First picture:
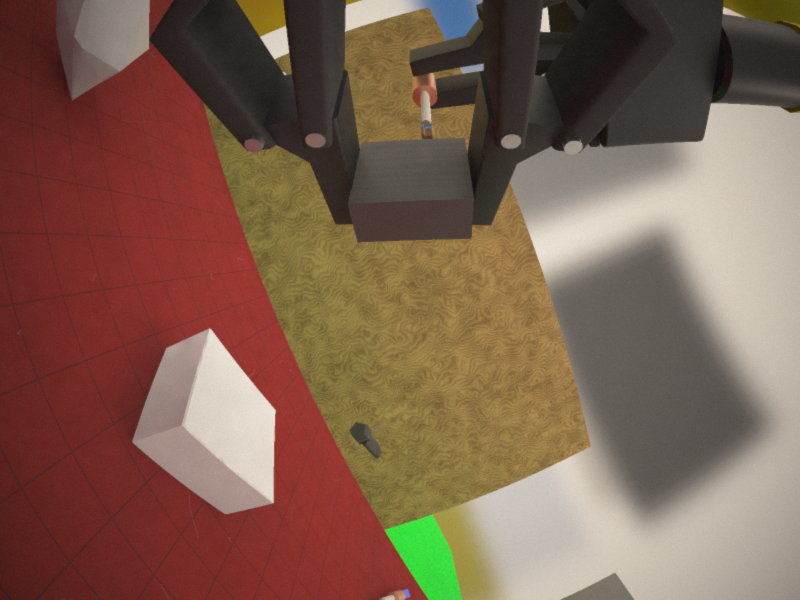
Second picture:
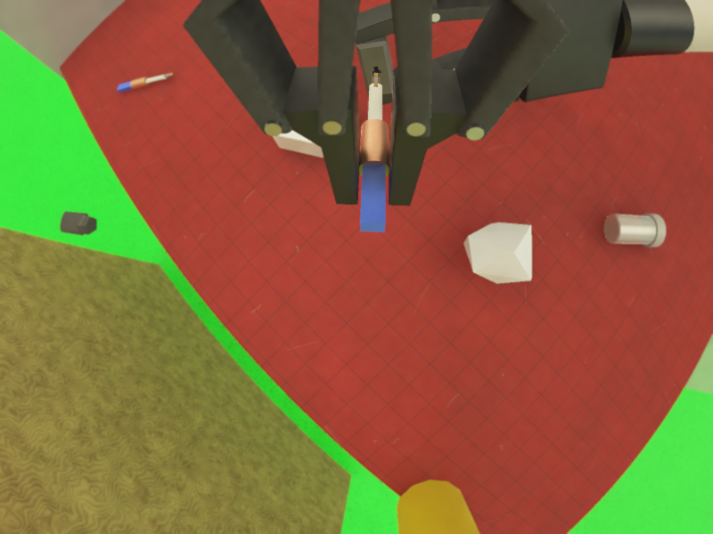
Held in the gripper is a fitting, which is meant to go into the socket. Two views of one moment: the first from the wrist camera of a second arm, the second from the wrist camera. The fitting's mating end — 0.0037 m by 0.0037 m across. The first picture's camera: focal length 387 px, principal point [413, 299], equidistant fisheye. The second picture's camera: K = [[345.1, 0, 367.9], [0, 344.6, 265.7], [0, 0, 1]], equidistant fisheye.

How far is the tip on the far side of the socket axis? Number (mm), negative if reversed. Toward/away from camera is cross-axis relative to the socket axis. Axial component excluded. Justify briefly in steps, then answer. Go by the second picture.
The second picture: tip at [376, 75], socket at [376, 69]
The first picture: tip at [427, 137], socket at [418, 154]
Let g be the gap along the axis, d the offset away from the second picture's camera, and s the offset to the right in the second picture
s ≈ -0.2 mm
In the second picture it looks 2.8 mm out along the axis: 0.52 g + 0.85 d = 2.8
In the first picture it looks 6.1 mm out along the axis: 0.55 g - 0.19 d + 0.81 s = 6.1
Solving: g = 10.3 mm, d = -3.0 mm
Answer: -3.0

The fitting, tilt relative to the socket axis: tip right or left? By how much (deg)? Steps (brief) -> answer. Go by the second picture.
Tip at [376, 75]
50 mm back along its center line: [374, 151]
If it were straight, that would be at [377, 148]
The difference has a component of 3.2 px left
At about 2.74 px/mm, that's 3.2 / 2.74 = 1.2 mm
Its tail end leans asin(1.2 / 50) = 1° that way, so its tip points right
Answer: right, 1 deg

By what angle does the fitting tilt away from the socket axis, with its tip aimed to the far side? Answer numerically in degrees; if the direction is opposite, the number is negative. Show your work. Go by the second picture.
Tip at [376, 75]
50 mm back along its center line: [374, 151]
If it were straight, that would be at [377, 148]
The difference has a component of 2.6 px to the far side
At about 1.91 px/mm, that's 2.6 / 1.91 = 1.4 mm
Its tail end leans asin(1.4 / 50) = 2° that way, so its tip points to the near side
Answer: -2

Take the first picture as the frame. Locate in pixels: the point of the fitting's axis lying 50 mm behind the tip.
[424, 86]

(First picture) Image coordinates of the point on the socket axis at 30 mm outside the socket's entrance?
[419, 113]

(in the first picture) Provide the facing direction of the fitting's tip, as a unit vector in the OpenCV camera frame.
[0.00, 0.80, -0.60]

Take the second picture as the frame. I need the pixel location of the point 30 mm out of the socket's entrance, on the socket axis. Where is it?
[377, 105]

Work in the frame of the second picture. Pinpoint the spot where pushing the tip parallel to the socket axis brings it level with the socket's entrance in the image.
[375, 64]

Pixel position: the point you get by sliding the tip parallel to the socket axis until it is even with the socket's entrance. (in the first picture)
[427, 153]
